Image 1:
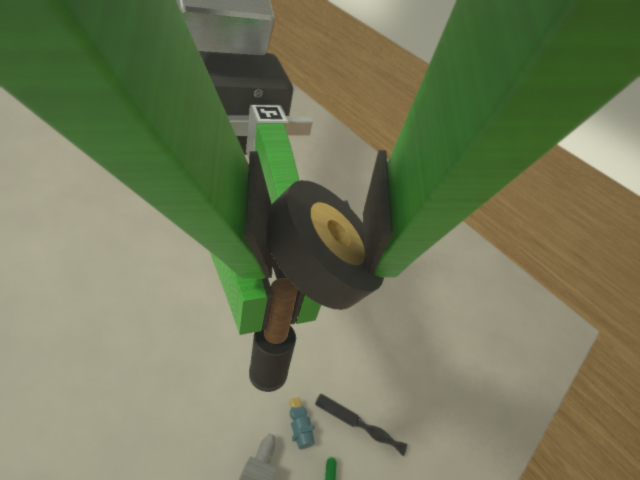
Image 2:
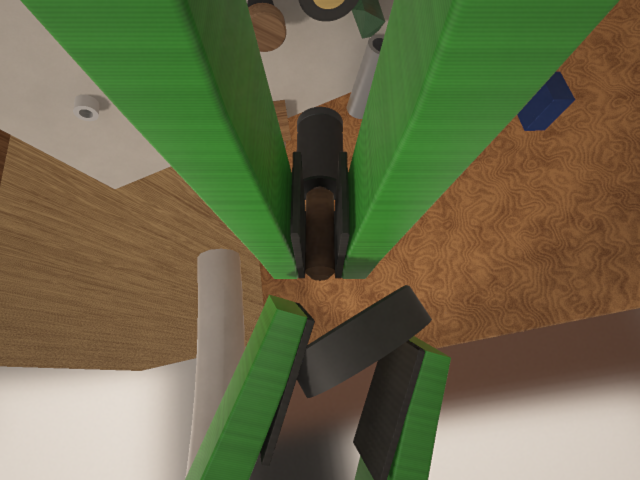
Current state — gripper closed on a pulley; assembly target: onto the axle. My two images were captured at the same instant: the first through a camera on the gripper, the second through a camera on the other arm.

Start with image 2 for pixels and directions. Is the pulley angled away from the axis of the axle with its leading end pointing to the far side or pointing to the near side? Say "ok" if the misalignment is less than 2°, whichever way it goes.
Near side
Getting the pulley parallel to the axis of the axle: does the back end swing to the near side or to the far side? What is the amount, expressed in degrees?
Near side, 11°
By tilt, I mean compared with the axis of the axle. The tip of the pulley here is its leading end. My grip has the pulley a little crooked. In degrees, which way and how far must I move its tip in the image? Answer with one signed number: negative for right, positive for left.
-31°
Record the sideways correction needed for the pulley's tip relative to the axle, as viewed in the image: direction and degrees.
Right, 31°
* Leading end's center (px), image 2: (347, 321)
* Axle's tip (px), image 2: (320, 277)
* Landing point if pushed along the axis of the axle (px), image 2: (346, 277)
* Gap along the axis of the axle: 14.0 mm
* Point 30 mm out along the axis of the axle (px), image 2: (320, 377)
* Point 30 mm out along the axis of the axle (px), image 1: (297, 219)
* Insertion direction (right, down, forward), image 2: [0.00, -0.91, 0.42]
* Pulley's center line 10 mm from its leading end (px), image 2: (365, 350)
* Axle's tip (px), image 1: (285, 284)
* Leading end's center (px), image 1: (313, 253)
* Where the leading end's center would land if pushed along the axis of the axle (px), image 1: (307, 280)
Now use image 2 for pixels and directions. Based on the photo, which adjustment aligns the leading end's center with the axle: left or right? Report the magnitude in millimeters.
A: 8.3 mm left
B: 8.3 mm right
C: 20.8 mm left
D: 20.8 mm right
A
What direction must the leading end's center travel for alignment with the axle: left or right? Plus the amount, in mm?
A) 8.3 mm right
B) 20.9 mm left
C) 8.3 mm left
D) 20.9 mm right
C
